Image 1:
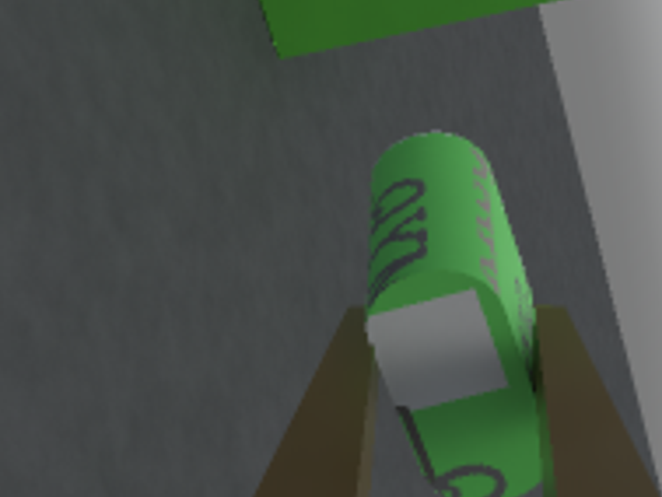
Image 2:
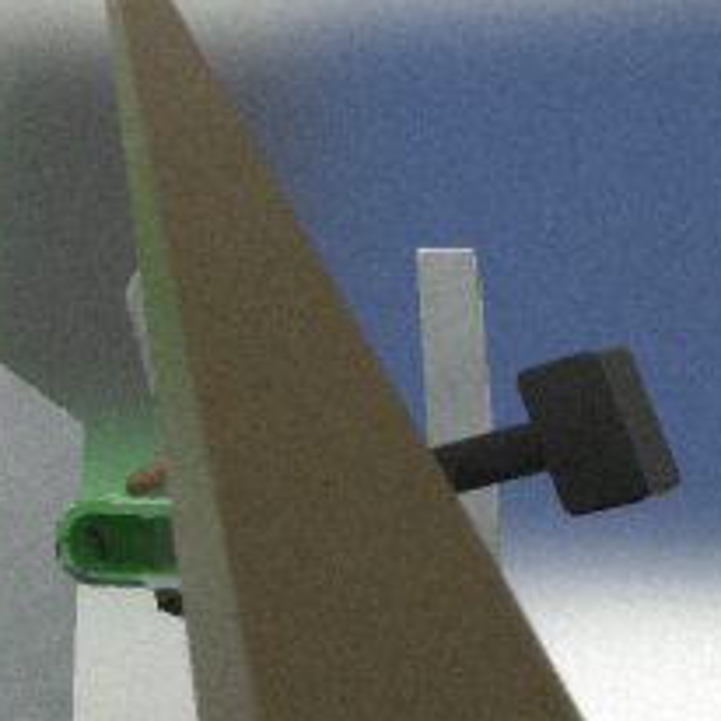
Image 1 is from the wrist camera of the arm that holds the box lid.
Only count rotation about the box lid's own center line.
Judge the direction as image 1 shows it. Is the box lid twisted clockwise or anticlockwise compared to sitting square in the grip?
Anticlockwise
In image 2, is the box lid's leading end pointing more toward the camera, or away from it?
Toward
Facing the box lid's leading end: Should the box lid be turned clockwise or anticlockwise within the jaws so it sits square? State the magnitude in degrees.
17 degrees anticlockwise
